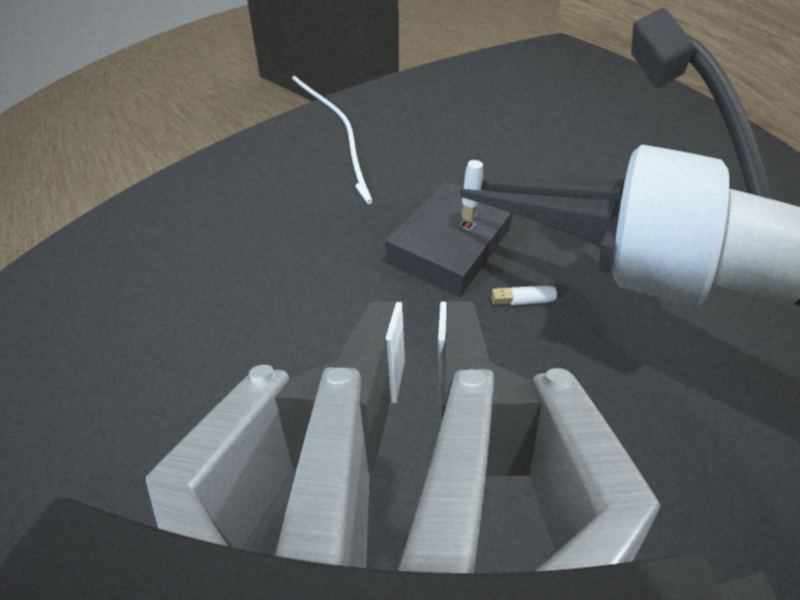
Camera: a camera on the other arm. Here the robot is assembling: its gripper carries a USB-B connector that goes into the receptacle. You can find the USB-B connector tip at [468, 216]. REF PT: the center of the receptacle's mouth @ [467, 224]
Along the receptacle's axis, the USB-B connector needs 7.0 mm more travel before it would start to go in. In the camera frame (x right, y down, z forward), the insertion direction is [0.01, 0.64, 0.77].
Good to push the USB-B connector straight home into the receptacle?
Yes. It's lined up and straight, so guide it straight in.
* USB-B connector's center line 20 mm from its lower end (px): [471, 192]
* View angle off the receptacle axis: 49.8°
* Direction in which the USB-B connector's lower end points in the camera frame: [0.00, 0.64, 0.77]
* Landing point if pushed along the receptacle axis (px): [467, 224]
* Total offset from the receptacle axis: 0.1 mm
